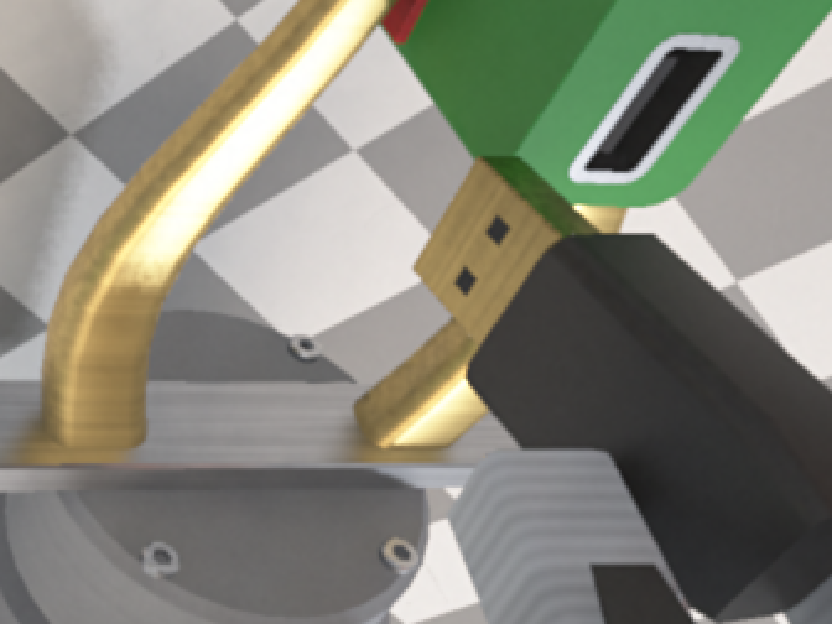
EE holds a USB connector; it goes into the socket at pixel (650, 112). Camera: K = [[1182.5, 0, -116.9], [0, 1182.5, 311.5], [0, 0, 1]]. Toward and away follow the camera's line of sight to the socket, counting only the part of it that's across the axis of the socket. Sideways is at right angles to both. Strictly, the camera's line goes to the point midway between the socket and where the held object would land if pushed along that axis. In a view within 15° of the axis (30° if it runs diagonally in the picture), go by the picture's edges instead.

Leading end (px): (462, 213)
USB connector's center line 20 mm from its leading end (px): (623, 379)
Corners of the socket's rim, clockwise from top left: (670, 46), (727, 50), (632, 173), (579, 170)
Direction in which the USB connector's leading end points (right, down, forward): [-0.24, -0.67, 0.71]
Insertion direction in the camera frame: [-0.11, -0.72, 0.68]
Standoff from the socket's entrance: 0.32 cm
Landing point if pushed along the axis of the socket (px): (446, 188)
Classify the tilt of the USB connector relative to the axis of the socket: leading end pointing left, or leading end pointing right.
Left
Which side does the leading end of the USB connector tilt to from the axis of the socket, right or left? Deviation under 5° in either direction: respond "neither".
Left
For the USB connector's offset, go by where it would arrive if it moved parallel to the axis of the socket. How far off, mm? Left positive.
15.6 mm
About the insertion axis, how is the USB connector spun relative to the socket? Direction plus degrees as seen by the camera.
CW 3°
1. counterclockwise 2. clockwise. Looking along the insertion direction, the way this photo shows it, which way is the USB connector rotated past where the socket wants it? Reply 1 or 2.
2
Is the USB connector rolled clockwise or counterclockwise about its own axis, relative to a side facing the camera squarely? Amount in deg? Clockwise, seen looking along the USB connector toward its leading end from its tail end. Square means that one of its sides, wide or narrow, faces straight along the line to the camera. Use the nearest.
33° counterclockwise
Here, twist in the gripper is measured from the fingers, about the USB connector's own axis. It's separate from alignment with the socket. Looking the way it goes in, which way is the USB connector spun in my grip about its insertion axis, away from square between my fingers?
Clockwise
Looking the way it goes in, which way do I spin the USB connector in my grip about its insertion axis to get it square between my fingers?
Counterclockwise
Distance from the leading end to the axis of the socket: 1.67 cm
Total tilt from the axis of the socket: 8°
